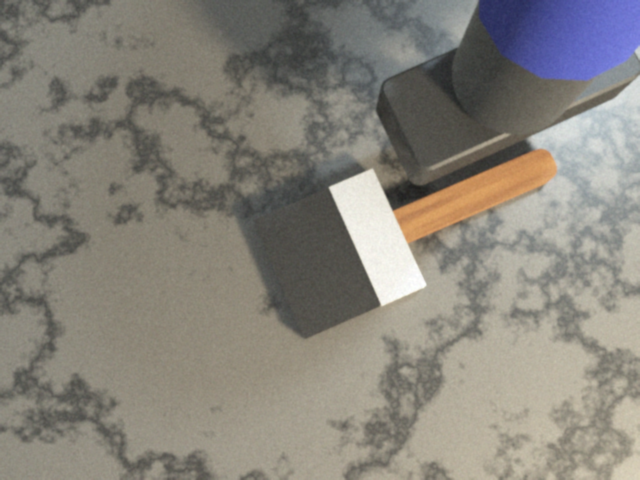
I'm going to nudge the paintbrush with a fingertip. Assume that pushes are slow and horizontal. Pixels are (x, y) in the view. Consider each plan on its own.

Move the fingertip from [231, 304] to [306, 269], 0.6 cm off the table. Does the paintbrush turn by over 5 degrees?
No

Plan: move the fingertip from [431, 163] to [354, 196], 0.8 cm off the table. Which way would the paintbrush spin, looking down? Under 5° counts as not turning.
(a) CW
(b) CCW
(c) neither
b

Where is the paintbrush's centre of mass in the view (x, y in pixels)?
[381, 235]

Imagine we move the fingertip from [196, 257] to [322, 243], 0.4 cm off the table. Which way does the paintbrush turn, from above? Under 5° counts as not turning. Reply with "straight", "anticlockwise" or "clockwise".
straight

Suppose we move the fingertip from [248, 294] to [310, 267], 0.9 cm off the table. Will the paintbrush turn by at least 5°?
No.

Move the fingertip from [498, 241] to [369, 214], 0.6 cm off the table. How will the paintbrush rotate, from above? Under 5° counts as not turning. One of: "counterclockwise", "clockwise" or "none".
counterclockwise
